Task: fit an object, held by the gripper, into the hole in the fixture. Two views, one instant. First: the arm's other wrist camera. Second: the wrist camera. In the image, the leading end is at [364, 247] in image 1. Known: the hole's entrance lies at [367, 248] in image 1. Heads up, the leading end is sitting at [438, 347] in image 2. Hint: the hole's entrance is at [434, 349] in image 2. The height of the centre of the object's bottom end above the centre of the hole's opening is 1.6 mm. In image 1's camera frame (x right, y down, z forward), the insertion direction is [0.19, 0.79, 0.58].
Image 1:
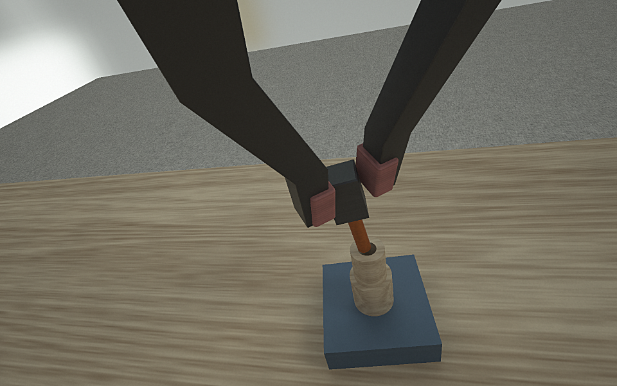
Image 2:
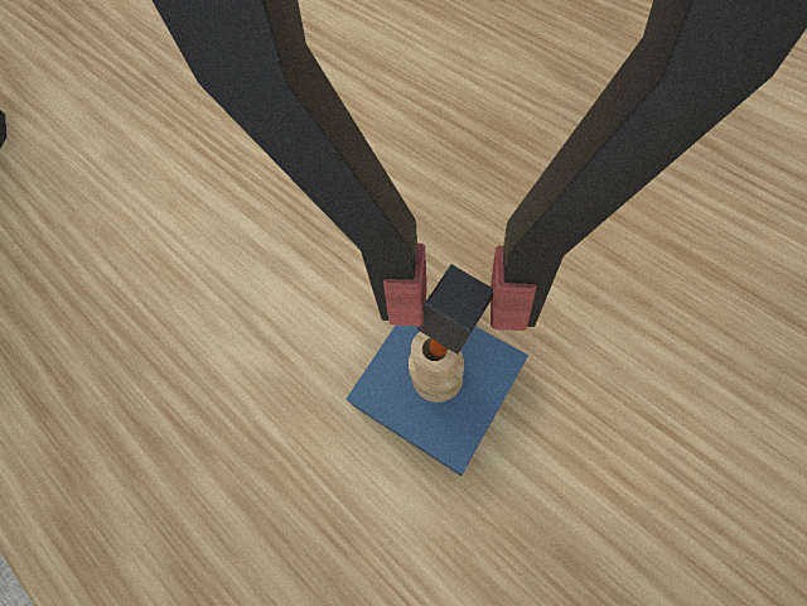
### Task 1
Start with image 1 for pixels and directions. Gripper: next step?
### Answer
Tilt the object's top 8° right and 4° farther from the camera, pivoting on its leading end. Move the object 1.0 mm right. Then push it straight in.
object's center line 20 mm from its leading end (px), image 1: [352, 212]
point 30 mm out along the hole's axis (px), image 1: [359, 189]
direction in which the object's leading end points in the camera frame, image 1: [0.32, 0.73, 0.61]
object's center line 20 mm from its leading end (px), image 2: [448, 324]
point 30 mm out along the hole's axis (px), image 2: [430, 310]
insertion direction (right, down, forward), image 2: [0.09, 0.39, 0.92]
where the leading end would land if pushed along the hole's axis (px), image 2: [438, 349]
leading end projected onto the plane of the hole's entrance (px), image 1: [364, 250]

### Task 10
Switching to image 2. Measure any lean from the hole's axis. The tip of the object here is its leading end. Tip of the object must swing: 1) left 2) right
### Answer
2

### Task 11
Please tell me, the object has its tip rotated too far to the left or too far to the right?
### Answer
Too far to the left.
